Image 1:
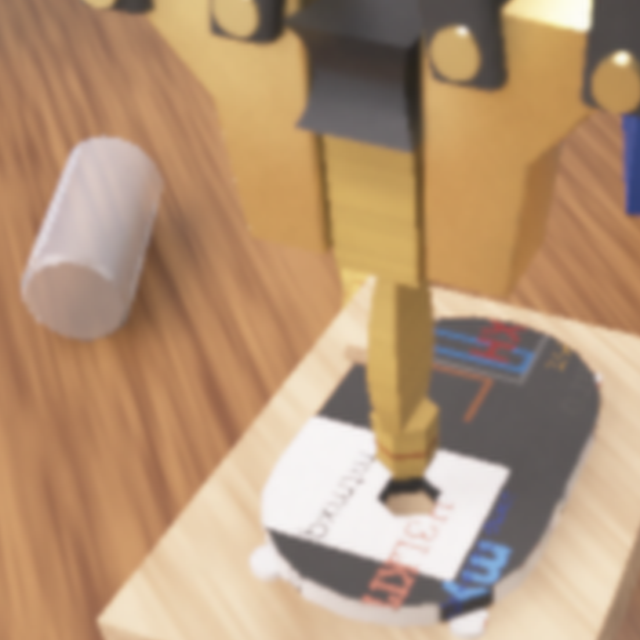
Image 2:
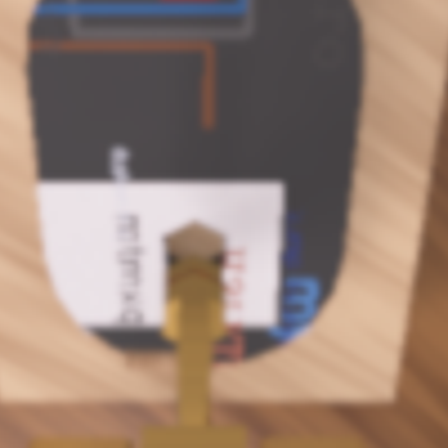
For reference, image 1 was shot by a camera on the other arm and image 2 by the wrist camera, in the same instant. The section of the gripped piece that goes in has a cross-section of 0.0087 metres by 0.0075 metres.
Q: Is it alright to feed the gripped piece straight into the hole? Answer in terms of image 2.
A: Yes. It's lined up and straight, so guide it straight in.
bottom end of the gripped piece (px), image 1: [407, 458]
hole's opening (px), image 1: [408, 495]
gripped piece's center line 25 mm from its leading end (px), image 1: [399, 306]
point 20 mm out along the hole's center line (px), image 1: [403, 384]
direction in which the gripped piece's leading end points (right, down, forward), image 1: [-0.05, 0.68, 0.73]
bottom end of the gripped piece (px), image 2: [194, 281]
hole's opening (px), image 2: [194, 251]
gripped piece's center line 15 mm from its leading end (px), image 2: [194, 354]
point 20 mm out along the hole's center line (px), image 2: [194, 343]
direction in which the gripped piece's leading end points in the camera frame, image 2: [0.00, -0.57, 0.82]
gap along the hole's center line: 7 mm
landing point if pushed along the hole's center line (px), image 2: [194, 251]
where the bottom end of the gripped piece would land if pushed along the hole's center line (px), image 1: [408, 495]
